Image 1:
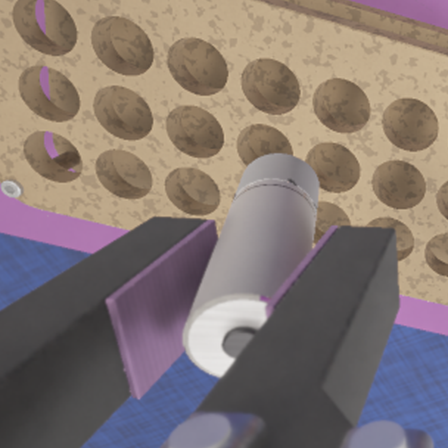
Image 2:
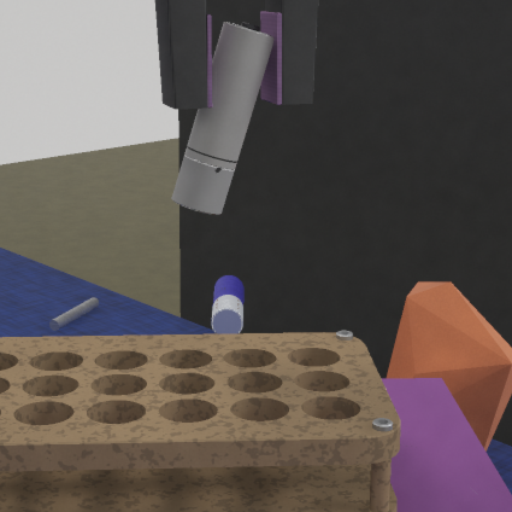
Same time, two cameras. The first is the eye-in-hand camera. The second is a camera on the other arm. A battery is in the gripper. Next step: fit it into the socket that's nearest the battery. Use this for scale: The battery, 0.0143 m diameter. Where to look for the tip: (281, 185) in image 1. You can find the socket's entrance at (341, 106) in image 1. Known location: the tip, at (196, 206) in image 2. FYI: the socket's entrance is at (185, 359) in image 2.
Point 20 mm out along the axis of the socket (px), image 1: (313, 130)
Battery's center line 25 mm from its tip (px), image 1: (266, 247)
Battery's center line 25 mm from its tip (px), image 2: (222, 119)
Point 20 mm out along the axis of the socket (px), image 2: (185, 292)
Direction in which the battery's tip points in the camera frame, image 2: [-0.29, 0.94, 0.20]
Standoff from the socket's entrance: 45.2 mm
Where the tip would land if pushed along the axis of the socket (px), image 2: (197, 361)
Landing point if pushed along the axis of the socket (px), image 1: (352, 117)
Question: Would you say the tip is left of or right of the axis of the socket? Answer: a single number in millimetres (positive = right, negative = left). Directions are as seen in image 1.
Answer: 2.4
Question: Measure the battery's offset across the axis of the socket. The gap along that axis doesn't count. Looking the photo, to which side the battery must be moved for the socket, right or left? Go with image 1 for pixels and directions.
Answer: Left
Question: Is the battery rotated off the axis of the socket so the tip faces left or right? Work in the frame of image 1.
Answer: Left
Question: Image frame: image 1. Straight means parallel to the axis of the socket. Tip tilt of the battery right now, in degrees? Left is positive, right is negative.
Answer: +17.2°
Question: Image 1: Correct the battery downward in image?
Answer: No
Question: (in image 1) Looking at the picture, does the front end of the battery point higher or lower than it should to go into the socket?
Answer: higher
